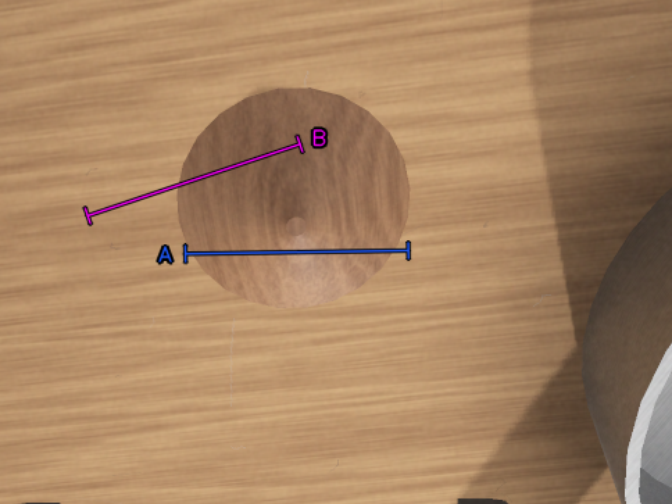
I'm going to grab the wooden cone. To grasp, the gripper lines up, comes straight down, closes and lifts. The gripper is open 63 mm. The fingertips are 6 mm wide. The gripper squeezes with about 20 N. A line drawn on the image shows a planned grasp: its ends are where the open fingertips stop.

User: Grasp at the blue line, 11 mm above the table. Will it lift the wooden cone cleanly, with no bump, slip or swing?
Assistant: No
